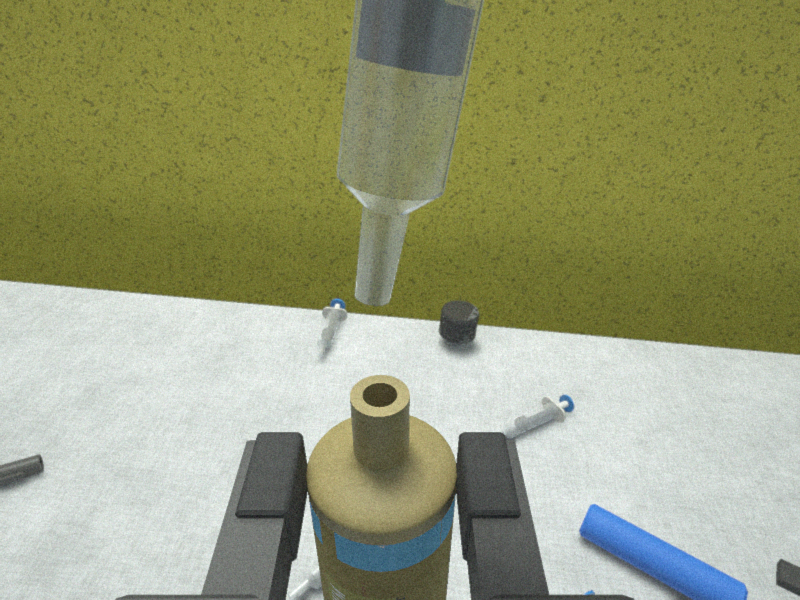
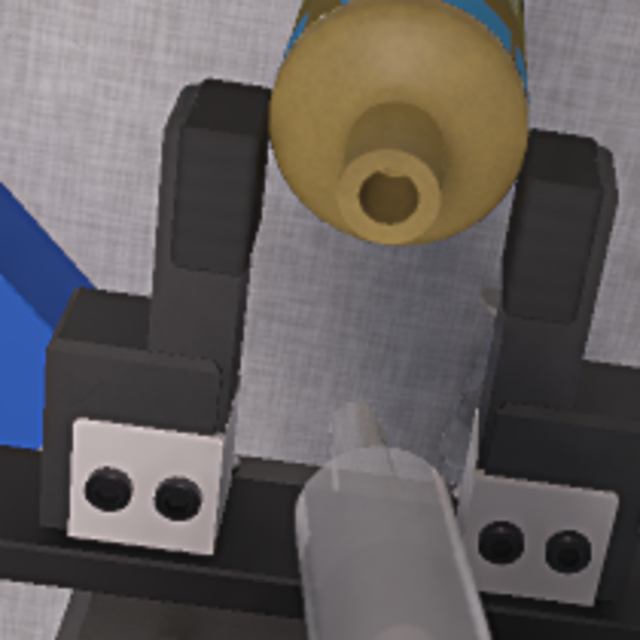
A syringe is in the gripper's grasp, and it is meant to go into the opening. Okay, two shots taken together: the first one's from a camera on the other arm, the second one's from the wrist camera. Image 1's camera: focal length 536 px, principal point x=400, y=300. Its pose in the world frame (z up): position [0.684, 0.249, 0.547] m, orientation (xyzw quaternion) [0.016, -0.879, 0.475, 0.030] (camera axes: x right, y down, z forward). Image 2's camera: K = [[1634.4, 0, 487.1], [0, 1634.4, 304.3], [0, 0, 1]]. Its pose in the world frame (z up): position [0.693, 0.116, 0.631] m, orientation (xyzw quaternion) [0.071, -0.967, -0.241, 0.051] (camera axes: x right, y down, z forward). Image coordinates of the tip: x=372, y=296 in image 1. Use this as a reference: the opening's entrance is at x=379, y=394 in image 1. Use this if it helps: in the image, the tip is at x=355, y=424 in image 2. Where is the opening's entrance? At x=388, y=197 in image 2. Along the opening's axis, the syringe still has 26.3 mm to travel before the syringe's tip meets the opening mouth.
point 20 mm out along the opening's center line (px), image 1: x=377, y=295
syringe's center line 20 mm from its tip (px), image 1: x=397, y=138
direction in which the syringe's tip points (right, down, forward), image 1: [-0.16, 0.87, 0.47]
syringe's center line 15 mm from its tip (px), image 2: x=373, y=514
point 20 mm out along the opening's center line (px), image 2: x=375, y=290
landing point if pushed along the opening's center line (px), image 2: x=374, y=286
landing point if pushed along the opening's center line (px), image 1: x=377, y=440
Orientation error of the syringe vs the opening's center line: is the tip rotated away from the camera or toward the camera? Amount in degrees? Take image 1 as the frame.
4 deg toward
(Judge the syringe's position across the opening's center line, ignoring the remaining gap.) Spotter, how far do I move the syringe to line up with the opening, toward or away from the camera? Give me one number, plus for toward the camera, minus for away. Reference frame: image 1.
-10.0 mm
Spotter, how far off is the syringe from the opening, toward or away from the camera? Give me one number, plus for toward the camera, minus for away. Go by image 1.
+10.0 mm
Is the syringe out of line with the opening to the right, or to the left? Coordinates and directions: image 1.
left
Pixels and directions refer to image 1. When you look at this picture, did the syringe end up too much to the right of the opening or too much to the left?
left
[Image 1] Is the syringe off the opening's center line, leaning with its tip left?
yes
